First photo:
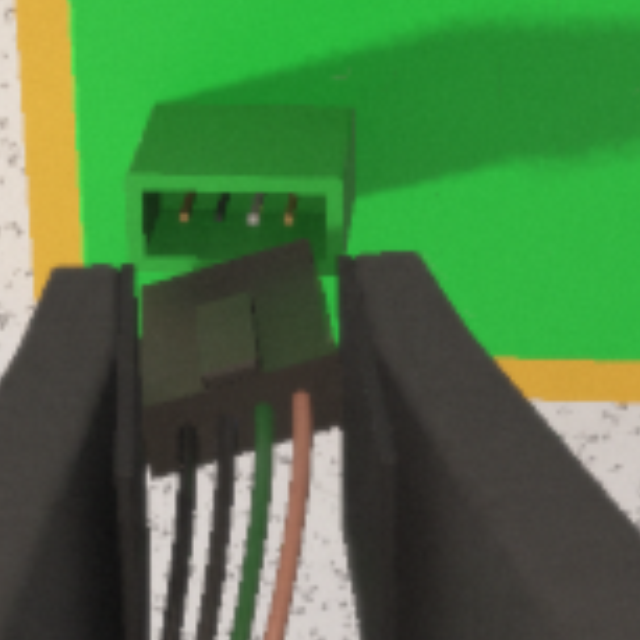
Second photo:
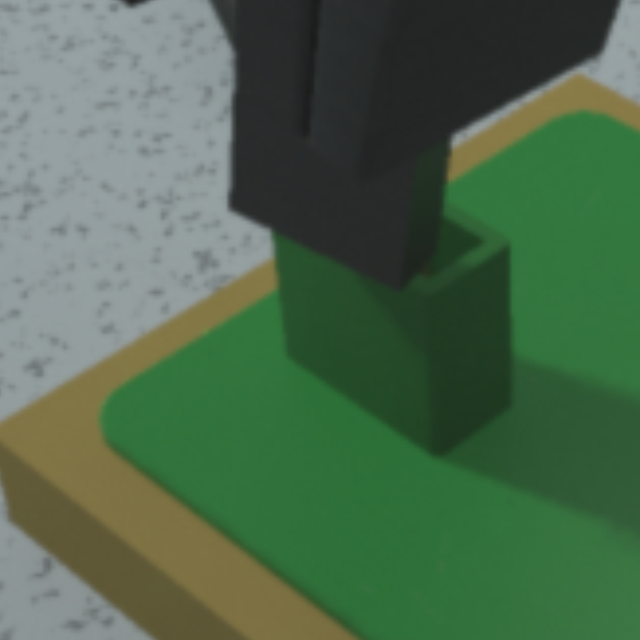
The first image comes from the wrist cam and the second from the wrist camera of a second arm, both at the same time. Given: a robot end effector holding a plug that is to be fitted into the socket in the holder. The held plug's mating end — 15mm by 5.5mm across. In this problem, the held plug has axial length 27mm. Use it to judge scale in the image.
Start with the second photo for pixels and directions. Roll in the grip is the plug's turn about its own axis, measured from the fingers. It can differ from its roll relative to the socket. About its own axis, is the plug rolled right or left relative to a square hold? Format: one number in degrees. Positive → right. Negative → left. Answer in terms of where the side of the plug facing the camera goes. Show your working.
Across its tip, its midline runs from [248, 194] to [418, 275]
Square in the fingers, that would run from [265, 182] to [402, 288]
So it's rolled about 15° right
Answer: 15
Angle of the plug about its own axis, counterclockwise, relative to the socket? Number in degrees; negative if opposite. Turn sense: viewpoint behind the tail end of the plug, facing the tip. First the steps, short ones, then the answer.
Across its tip, its midline runs from [248, 194] to [418, 275]
Matched to the socket, that would run from [266, 181] to [401, 288]
So it's rolled about 16° counterclockwise
Answer: 16
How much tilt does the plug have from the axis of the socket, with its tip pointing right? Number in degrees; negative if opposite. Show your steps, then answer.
Tip at [332, 234]
10 mm back along its center line: [341, 132]
If it were straight, that would be at [322, 126]
The difference has a component of 19.0 px right
At about 14.01 px/mm, that's 19.0 / 14.01 = 1.4 mm
Its tail end leans asin(1.4 / 10) = 8° that way, so its tip points left
Answer: -8
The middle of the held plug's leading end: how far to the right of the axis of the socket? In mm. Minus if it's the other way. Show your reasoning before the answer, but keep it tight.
Tip at [332, 234], socket at [386, 215]
Gap along the axis ≈ 1.2 mm
Pushed straight in, it lands at [333, 247]
Its miss has a component of 55.2 px left
Scale that way ≈ 13.15 px/mm
Offset = 55.2 / 13.15 = 4.2 mm
Answer: -4.2
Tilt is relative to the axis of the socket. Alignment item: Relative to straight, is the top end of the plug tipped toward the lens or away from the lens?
The top end is tipped 4° toward the lens.
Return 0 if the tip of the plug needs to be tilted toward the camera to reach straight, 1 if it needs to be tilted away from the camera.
0
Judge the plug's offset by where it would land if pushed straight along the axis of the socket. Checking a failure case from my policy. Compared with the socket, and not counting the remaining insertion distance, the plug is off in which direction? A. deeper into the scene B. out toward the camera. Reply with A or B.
B
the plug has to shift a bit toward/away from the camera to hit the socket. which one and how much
away, 3.3 mm
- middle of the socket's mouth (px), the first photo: [234, 225]
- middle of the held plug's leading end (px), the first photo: [232, 289]
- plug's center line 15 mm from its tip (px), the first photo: [238, 357]
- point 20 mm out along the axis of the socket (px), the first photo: [206, 326]
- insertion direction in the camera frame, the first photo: [0.09, -0.47, 0.88]
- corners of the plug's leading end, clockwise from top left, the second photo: [227, 213], [268, 175], [436, 255], [399, 295]
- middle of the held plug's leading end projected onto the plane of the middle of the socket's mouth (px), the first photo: [234, 283]
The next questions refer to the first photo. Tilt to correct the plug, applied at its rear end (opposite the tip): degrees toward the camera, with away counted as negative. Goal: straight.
-5°
